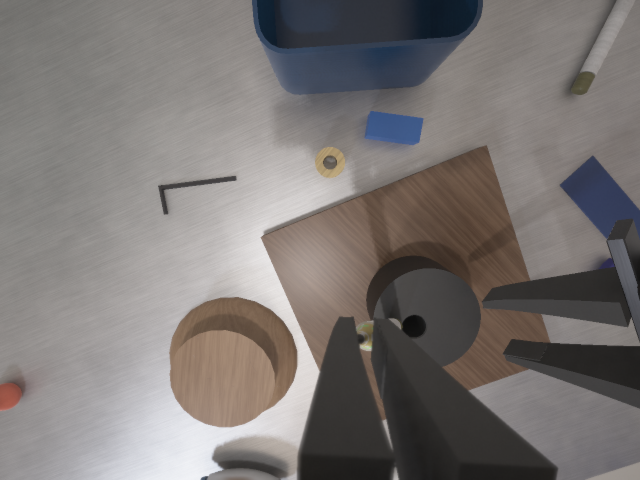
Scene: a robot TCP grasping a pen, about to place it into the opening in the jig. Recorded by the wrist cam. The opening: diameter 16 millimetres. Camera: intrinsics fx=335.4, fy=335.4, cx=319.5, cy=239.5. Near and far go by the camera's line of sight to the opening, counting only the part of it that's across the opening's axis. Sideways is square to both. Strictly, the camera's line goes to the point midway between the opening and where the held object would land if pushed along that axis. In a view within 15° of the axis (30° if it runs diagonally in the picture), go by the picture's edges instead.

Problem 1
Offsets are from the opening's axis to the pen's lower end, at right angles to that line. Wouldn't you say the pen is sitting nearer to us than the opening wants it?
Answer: Yes

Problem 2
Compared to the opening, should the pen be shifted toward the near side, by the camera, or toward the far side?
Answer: Toward the far side, 8.3 mm.

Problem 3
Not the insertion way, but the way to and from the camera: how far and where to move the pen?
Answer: 8.3 mm farther from the camera

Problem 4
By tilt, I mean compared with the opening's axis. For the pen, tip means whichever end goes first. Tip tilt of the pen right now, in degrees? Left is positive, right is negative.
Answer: -4°

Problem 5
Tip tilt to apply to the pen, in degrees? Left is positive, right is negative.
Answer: +4°

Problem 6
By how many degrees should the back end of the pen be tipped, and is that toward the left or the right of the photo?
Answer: 4°, toward the right.

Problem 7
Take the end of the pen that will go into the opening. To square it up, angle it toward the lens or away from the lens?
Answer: Toward the lens

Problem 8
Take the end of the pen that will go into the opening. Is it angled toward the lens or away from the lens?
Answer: Away from the lens

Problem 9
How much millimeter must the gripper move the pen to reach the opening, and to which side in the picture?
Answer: 11.3 mm to the right

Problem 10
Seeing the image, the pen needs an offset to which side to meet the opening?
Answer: The right

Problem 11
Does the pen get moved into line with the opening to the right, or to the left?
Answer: right
